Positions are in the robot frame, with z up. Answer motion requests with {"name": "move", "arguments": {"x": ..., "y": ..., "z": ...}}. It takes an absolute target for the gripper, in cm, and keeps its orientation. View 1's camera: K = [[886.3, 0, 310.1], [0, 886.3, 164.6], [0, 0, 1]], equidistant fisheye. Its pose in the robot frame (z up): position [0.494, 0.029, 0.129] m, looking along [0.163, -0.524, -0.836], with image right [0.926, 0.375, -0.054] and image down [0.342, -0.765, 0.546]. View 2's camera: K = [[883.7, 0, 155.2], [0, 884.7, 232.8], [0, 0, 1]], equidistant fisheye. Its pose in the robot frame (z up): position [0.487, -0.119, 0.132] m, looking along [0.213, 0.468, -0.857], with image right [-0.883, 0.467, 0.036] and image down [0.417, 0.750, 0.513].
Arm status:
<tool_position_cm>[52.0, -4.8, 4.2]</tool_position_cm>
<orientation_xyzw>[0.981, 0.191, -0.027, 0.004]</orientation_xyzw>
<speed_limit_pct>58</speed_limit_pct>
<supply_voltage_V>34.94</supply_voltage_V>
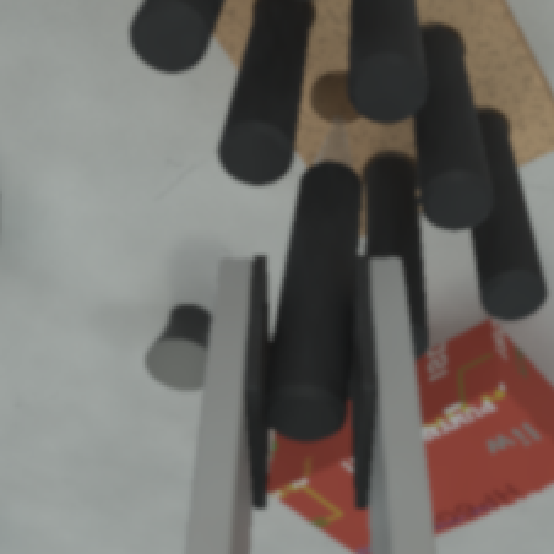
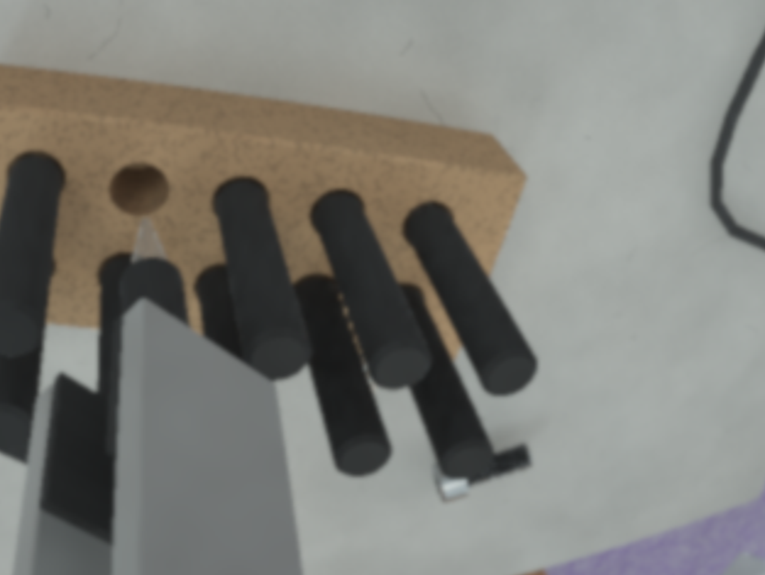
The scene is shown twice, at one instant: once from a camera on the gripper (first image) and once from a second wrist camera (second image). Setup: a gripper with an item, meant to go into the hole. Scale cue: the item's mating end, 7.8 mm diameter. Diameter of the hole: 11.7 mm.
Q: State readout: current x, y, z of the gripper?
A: [52.0, -4.8, 4.2]
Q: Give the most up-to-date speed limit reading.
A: 58%
